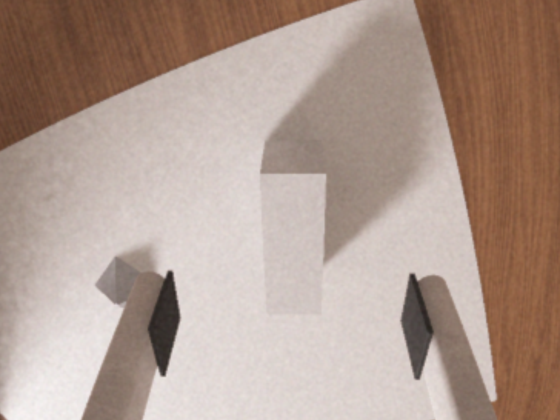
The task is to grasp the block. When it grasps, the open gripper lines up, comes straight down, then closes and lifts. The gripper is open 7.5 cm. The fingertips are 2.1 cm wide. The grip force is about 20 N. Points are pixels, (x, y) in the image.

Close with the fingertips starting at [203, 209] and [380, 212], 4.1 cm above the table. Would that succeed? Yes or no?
No
